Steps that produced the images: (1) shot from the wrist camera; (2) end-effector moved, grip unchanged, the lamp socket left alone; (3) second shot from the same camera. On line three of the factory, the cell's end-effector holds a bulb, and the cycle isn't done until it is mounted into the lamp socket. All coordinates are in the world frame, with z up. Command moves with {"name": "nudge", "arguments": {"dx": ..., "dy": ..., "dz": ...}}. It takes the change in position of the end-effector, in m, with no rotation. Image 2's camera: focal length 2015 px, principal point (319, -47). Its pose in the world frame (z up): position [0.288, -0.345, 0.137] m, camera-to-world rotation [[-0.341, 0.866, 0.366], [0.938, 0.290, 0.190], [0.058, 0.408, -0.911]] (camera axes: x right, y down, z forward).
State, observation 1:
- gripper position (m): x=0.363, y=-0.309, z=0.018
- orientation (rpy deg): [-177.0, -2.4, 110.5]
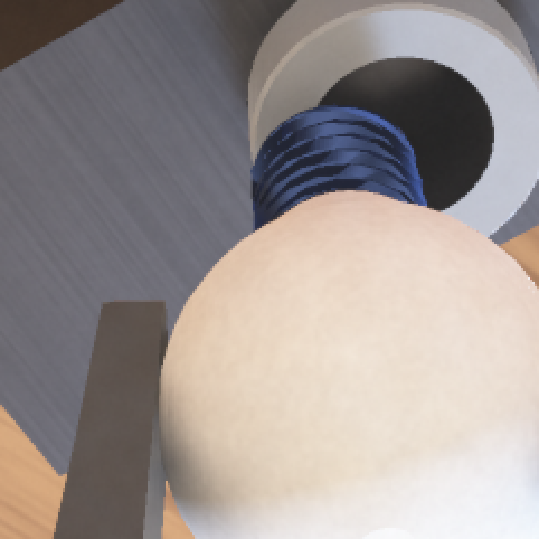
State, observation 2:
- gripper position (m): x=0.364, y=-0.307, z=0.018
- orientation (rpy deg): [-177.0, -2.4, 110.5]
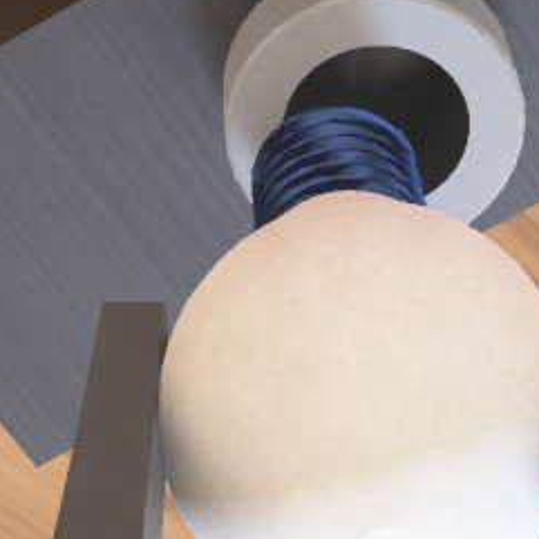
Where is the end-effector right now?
x=0.364, y=-0.307, z=0.018

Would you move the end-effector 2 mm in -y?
{"name": "nudge", "arguments": {"dx": 0.000, "dy": -0.002, "dz": 0.000}}

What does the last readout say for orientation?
[-177.0, -2.4, 110.5]
